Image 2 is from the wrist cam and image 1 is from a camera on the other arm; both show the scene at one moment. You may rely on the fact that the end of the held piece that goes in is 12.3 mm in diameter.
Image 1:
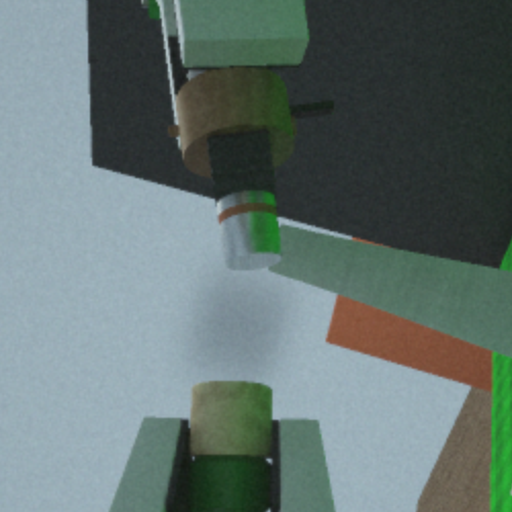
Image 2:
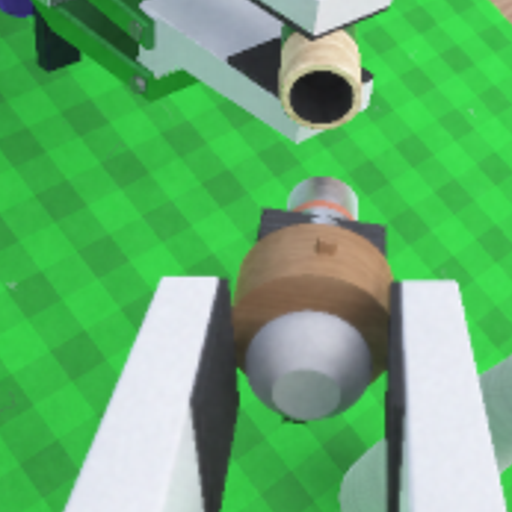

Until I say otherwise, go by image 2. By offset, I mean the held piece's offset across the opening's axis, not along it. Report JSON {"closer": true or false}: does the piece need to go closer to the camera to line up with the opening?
{"closer": true}
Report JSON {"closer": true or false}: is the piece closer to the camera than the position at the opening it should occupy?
{"closer": false}
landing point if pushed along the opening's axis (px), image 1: [251, 388]
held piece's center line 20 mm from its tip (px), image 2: [317, 274]
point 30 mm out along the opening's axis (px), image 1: [235, 245]
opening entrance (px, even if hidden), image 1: [232, 387]
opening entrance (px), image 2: [321, 97]
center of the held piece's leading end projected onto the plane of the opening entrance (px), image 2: [320, 114]
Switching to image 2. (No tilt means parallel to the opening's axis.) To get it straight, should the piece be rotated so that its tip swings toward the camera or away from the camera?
Toward the camera
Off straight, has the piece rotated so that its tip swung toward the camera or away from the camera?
Away from the camera
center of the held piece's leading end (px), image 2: [323, 204]
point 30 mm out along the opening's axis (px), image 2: [325, 201]
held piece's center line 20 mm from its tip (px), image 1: [241, 169]
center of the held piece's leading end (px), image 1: [254, 262]
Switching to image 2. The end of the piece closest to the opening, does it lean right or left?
It leans right.
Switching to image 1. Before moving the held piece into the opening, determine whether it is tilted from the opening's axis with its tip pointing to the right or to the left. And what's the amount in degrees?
9 degrees right
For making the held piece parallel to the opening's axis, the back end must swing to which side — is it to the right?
yes
